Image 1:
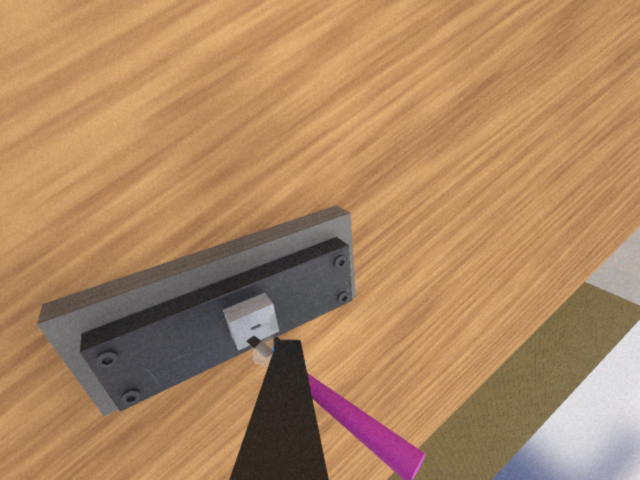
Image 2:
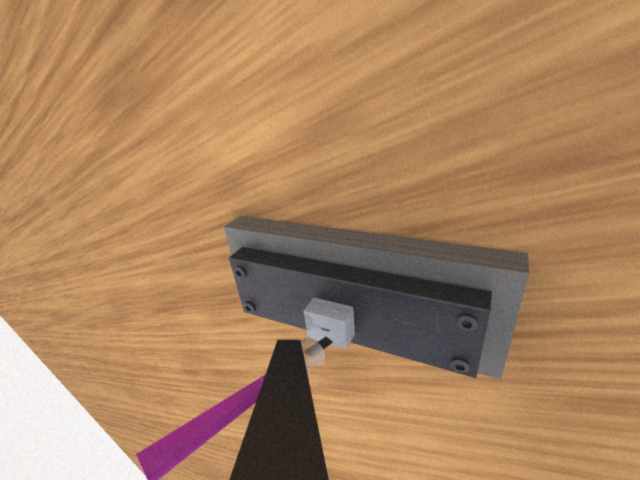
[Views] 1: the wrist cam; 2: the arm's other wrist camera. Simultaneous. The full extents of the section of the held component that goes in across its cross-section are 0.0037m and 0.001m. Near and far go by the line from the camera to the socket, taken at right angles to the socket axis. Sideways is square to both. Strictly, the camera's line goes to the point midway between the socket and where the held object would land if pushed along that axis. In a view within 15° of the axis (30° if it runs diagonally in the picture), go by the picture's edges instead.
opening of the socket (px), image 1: [255, 327]
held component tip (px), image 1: [250, 338]
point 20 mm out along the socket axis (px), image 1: [278, 364]
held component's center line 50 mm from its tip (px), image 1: [372, 433]
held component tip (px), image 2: [329, 339]
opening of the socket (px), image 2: [325, 329]
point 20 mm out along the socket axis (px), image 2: [298, 372]
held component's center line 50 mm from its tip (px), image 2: [195, 433]
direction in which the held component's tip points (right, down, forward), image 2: [0.72, -0.32, 0.61]
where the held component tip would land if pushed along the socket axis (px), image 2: [333, 331]
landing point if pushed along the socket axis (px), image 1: [246, 331]
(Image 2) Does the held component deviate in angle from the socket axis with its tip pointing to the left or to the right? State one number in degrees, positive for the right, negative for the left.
20.1
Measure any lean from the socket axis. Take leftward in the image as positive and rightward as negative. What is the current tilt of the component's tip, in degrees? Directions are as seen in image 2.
-20.1°
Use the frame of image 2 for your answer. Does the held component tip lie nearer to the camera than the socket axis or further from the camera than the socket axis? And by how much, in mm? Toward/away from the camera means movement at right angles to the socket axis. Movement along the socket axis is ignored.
nearer, 1.8 mm
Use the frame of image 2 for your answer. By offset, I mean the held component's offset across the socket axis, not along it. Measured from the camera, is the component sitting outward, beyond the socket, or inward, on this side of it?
Inward
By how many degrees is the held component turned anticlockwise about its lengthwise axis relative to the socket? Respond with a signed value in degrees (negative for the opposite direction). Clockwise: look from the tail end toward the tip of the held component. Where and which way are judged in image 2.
-7.2
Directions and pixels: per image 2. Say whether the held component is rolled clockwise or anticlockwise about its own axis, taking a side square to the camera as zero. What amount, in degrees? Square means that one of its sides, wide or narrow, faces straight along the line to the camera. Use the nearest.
Unclear from this view: probably between 3.0 degrees anticlockwise and 40.0 degrees anticlockwise. A closer look or another angle would help.
